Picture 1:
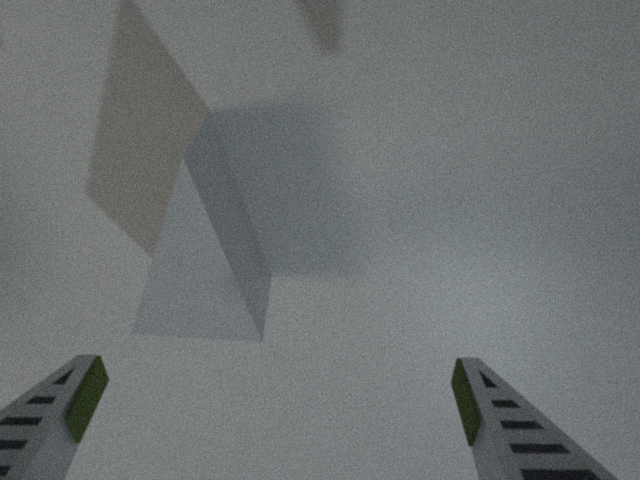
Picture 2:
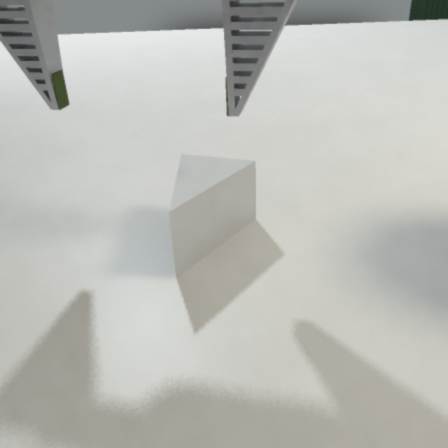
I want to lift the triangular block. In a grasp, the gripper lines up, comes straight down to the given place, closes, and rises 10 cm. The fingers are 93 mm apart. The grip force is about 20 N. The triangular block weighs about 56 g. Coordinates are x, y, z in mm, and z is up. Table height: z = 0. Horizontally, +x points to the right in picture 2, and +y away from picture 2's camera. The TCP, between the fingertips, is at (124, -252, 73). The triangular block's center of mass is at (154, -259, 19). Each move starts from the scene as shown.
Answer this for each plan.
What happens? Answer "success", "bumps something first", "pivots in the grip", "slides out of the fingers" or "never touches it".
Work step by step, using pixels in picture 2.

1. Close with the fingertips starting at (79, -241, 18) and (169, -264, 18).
Open fingertips: (83, 196) and (232, 209)
Their height above the table: 18 mm
Way in: a finger hits the triangular block at (234, 171).
Answer: bumps something first

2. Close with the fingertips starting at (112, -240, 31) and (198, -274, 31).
Open fingertips: (134, 173) and (286, 193)
Their height above the table: 31 mm
Way in: clear.
The fingers overlap it by 7 mm from their tips.
Width at the pads: 35 mm
Once gripped, the pads press on it about 20° from head-on.
Weight: about 56 g
Center of mass: (205, 204), 3 mm horizontally from the middle of where it's gripped
The pads can hold that.
Answer: success
